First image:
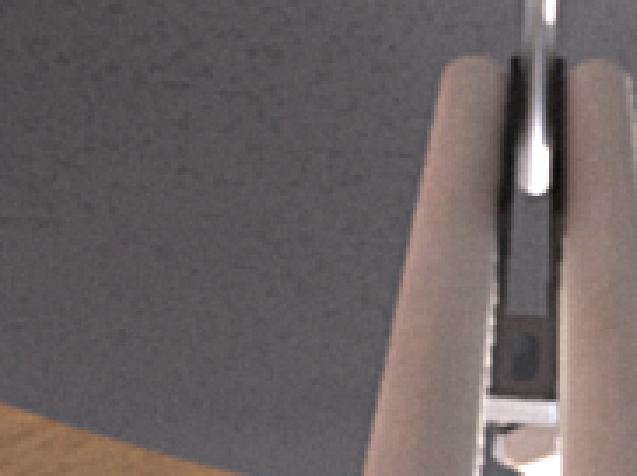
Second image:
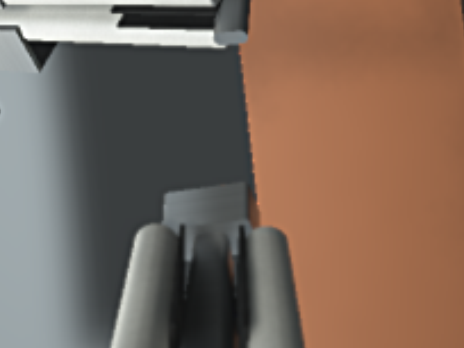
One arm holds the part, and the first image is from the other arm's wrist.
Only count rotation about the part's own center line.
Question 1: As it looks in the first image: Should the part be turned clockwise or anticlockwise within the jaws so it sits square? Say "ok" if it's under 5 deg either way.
Anticlockwise

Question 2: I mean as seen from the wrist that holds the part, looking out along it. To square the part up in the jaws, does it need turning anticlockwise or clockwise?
Clockwise

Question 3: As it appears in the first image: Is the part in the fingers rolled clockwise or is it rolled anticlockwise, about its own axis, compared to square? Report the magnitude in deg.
16 deg clockwise

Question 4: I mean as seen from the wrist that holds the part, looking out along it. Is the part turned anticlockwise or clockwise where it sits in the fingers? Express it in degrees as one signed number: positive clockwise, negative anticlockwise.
-16
